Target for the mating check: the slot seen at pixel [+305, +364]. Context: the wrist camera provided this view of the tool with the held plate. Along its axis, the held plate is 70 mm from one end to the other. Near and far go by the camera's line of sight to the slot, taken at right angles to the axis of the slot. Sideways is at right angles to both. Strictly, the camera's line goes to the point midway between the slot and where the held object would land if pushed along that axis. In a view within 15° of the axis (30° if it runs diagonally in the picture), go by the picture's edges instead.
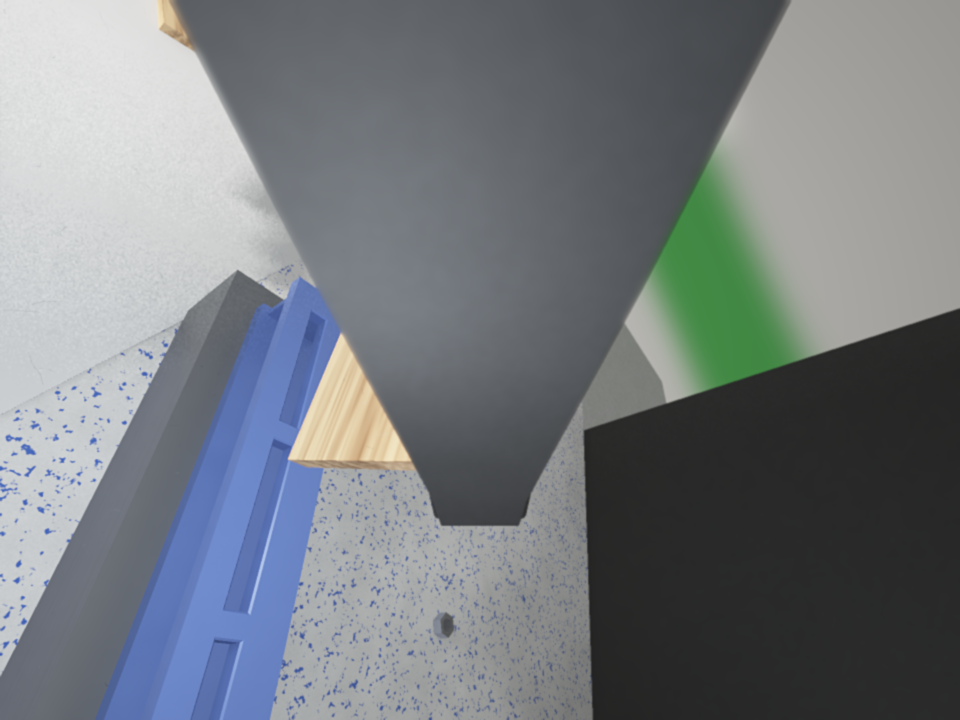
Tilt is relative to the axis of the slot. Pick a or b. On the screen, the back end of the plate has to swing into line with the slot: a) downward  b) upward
b
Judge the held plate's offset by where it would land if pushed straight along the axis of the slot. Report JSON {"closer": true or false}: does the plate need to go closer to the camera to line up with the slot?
{"closer": false}
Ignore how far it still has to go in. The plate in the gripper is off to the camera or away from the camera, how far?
To the camera, 33.1 mm.
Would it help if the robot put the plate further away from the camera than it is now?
Yes
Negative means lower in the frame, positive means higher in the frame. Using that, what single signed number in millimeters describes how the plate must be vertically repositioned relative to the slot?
+9.2 mm
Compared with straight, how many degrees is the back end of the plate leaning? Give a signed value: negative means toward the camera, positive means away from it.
-12°
